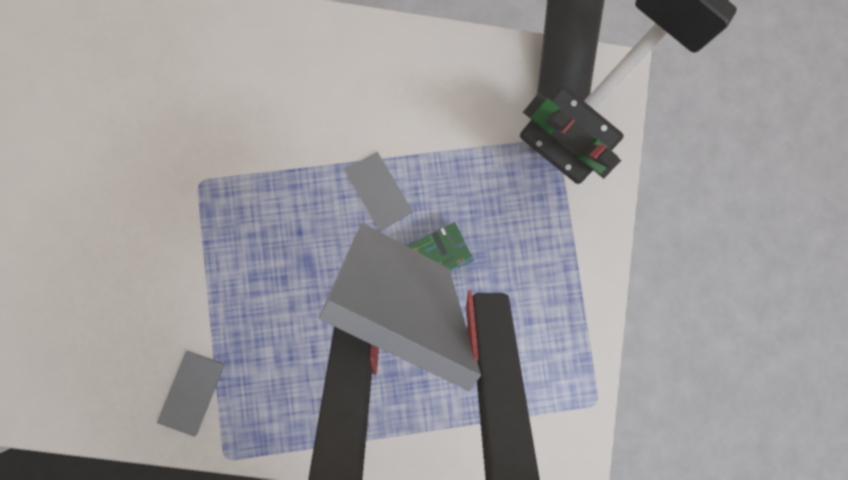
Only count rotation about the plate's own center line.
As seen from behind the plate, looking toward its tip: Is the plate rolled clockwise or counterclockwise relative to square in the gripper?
clockwise
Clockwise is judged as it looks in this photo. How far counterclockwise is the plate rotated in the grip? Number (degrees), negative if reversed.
-30
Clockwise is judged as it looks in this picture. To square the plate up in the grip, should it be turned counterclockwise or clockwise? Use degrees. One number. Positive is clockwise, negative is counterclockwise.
-30
